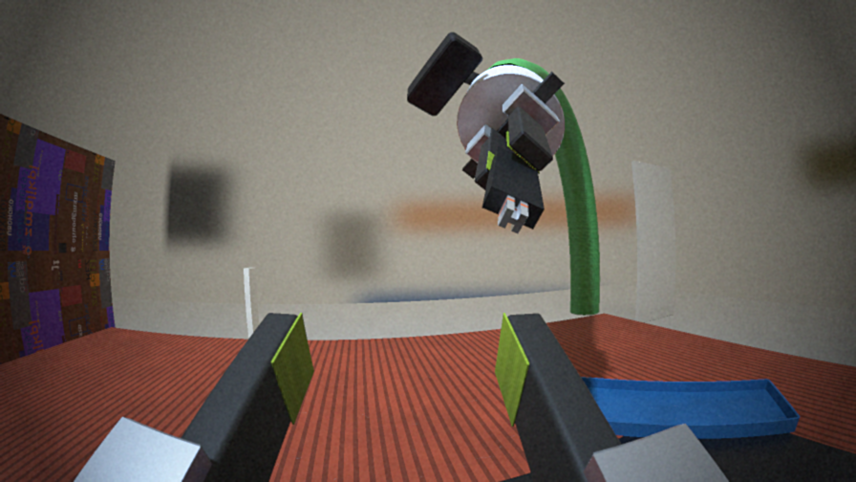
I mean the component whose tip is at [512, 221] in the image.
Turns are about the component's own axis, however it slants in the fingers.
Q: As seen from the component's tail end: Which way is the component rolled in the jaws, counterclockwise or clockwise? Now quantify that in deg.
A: Clockwise, 19°
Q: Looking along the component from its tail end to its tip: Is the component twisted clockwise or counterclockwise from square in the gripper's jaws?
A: Clockwise
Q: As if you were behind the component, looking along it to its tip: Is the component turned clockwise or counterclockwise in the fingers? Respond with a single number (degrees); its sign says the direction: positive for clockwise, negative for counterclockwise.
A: 19
